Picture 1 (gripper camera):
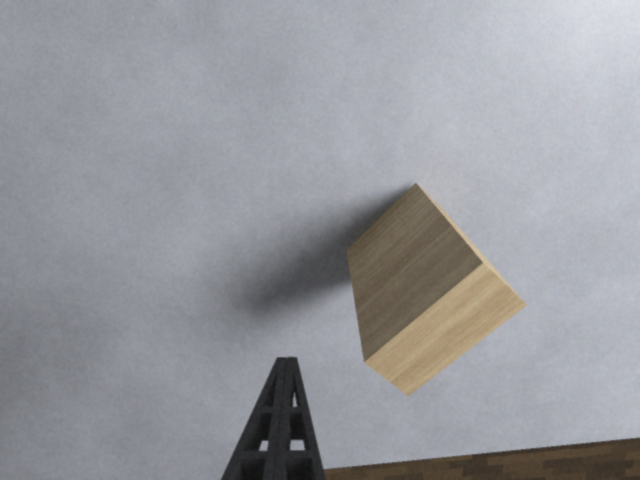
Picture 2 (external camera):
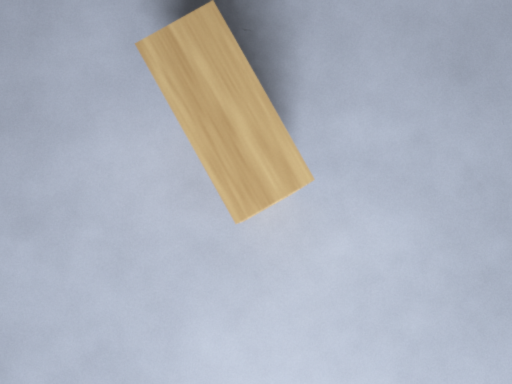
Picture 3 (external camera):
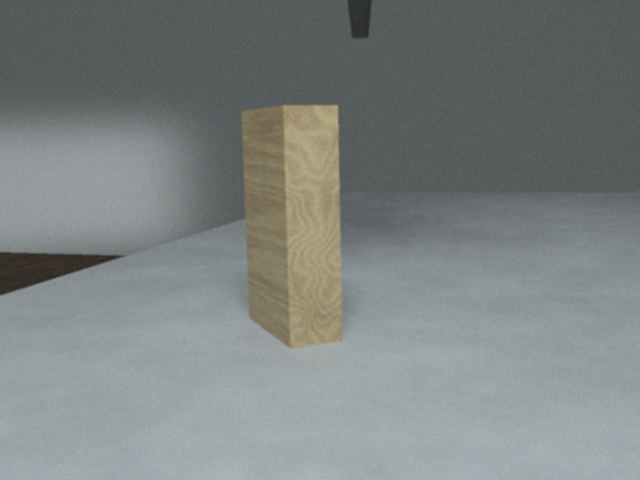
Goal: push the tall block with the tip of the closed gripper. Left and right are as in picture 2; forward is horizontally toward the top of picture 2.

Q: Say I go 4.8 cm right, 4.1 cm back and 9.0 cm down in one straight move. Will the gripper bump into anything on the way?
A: No.
